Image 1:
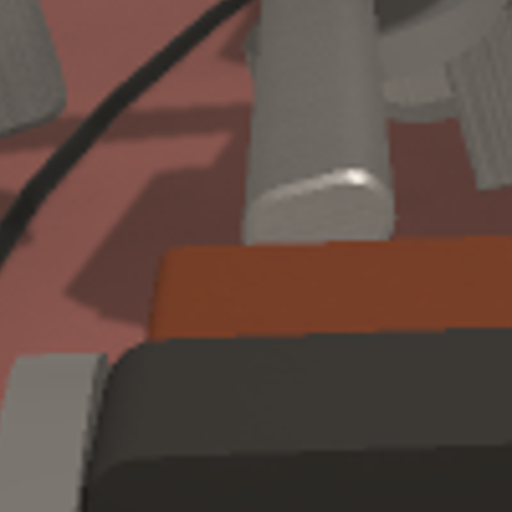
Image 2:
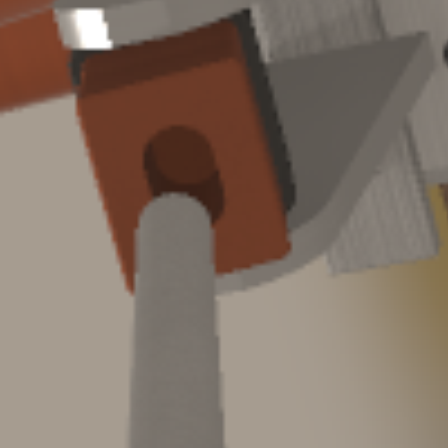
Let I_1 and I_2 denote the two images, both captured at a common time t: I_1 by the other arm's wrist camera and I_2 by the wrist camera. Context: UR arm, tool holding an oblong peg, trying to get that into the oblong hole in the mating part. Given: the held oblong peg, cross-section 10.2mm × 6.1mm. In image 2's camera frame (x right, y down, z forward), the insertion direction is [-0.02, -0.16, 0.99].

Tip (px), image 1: (319, 226)
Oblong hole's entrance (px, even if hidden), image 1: (344, 378)
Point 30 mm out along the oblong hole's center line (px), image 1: (339, 204)
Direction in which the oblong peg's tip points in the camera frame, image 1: [0.02, 0.14, -0.99]
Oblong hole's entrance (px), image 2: (184, 180)
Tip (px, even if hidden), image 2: (175, 250)
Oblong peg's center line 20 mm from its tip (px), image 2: (176, 336)
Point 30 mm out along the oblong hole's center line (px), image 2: (186, 287)
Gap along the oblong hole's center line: 24.2 mm
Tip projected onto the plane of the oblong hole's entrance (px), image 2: (174, 168)
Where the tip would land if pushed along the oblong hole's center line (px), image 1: (320, 370)

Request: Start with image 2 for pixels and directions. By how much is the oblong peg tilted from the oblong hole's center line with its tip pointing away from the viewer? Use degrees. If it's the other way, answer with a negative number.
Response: 0

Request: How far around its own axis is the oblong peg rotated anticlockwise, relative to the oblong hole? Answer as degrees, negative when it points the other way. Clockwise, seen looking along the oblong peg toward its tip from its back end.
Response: -13

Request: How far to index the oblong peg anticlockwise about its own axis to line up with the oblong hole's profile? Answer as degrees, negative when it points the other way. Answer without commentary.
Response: 13

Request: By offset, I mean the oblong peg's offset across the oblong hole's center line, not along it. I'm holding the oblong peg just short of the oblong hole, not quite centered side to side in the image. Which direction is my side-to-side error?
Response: Leftward.

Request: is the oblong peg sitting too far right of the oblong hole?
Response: no

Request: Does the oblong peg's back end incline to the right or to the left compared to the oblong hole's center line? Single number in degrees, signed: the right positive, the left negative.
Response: 0

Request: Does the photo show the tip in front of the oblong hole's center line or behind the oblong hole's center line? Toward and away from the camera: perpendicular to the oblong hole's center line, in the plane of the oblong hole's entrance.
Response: In front

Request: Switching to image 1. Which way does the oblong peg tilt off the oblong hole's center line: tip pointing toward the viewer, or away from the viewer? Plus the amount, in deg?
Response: 0°
